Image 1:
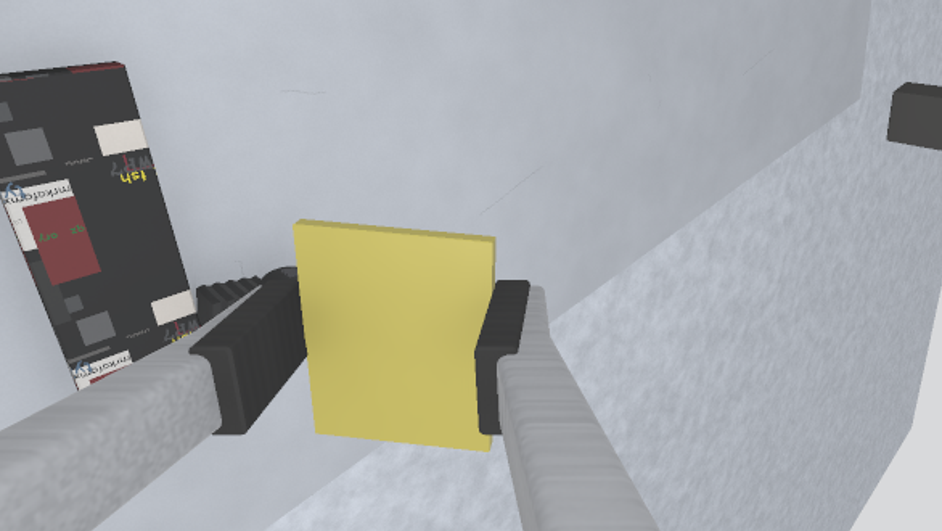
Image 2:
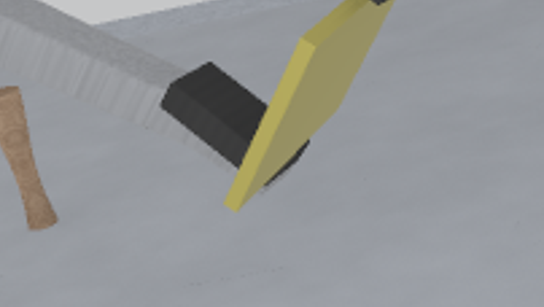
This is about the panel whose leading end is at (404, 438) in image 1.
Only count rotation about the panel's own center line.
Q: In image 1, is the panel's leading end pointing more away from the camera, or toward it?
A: Away

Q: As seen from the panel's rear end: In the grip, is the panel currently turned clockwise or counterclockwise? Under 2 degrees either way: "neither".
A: Clockwise

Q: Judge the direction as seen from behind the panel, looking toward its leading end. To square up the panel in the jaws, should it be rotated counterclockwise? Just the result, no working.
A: Yes
